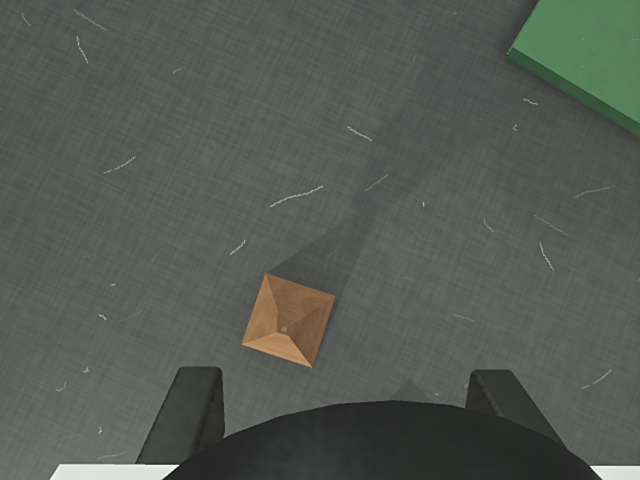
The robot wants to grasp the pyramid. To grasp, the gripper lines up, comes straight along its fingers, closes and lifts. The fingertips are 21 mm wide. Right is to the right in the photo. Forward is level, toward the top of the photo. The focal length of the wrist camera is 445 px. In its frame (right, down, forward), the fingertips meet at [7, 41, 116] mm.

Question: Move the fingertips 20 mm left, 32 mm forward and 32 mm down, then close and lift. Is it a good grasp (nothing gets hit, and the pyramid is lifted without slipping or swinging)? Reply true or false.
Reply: false

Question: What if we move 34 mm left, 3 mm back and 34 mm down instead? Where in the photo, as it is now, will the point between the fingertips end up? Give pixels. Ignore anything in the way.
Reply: [234, 382]

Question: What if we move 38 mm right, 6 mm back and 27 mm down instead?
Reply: [455, 394]
